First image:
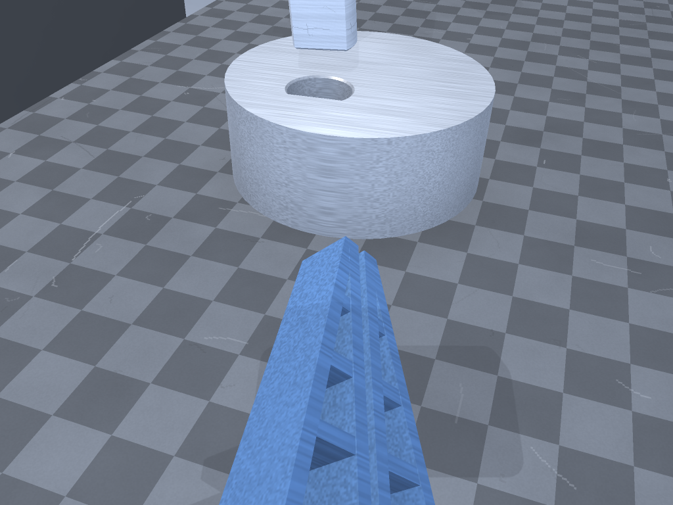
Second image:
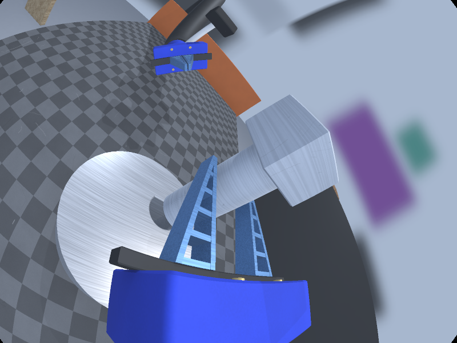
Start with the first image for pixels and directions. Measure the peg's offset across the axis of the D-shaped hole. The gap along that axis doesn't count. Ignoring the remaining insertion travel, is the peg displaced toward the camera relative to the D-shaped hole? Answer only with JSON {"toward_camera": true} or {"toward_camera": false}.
{"toward_camera": false}
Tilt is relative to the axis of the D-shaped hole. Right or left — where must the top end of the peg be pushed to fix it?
It must be pushed to the right.
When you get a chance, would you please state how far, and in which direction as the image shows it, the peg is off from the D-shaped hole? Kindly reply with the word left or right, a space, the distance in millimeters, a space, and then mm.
right 2 mm
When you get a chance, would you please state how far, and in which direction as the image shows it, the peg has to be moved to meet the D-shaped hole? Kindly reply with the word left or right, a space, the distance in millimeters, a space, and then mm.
left 2 mm
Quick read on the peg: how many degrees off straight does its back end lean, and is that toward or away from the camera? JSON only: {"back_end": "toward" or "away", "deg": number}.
{"back_end": "toward", "deg": 3}
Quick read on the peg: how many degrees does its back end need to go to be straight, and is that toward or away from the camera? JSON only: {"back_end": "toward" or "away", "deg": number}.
{"back_end": "away", "deg": 3}
